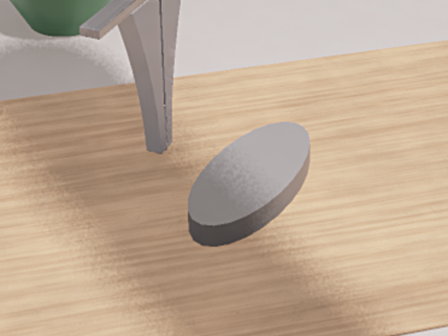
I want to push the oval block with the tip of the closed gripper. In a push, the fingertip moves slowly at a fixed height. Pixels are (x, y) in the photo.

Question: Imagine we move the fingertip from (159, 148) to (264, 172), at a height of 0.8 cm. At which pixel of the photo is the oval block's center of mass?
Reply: (251, 180)

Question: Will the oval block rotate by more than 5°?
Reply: Yes.
